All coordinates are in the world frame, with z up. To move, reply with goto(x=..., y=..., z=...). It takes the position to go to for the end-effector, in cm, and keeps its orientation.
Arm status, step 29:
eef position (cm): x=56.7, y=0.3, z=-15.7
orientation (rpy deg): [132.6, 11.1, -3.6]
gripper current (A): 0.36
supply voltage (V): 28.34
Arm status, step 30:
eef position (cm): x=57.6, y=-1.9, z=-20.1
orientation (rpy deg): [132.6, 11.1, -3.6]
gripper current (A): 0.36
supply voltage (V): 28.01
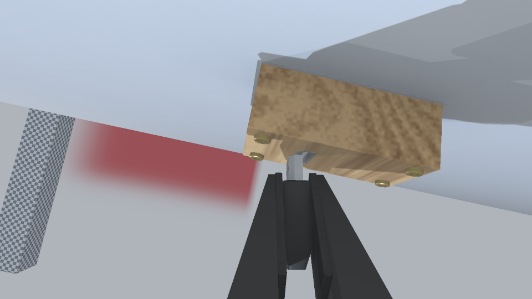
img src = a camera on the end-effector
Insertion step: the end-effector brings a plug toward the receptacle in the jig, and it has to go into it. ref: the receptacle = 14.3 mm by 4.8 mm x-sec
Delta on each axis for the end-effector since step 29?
x=0.9, y=-2.2, z=-4.4
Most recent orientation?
[132.6, 11.1, -3.6]
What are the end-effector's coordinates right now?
x=57.6, y=-1.9, z=-20.1
